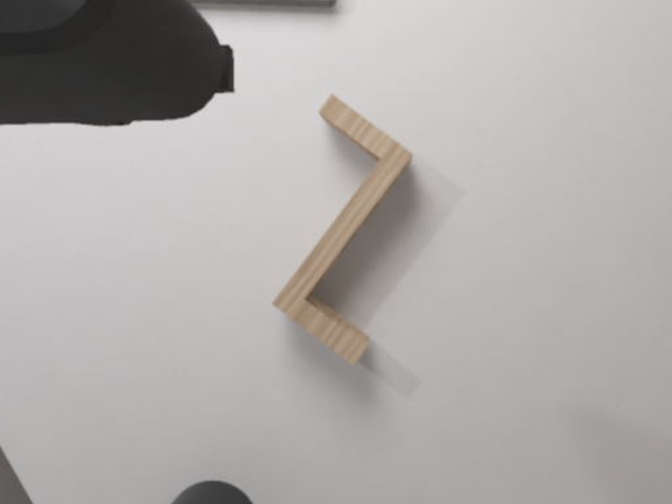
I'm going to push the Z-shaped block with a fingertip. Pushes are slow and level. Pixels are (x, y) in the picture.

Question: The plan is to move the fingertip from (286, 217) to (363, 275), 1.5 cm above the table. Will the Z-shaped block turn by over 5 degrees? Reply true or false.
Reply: true

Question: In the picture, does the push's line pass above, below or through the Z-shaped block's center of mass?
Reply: Below it
